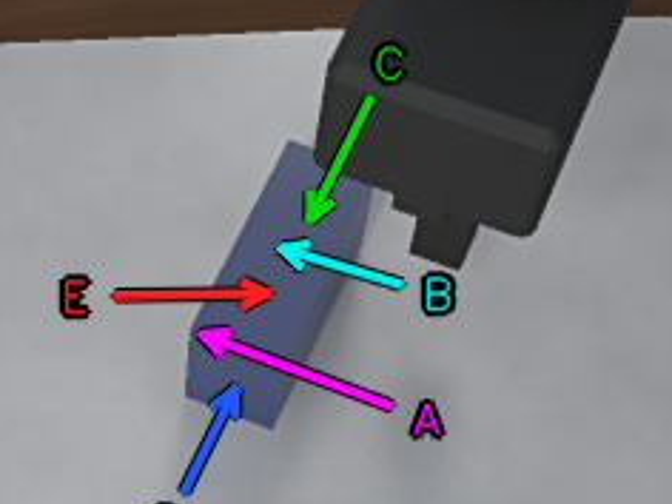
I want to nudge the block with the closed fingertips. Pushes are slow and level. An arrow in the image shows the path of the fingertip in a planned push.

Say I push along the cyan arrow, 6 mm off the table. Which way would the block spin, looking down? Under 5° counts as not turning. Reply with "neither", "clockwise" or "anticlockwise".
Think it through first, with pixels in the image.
The push goes from (399, 284) to (281, 248).
In the image, it goes mostly left.
The center of mass is at (280, 283). Projected to the push's height, it's at (277, 307).
The push's line passes above the center of mass.
Pushing left, above the center of mass, turns it counterclockwise.
Answer: anticlockwise
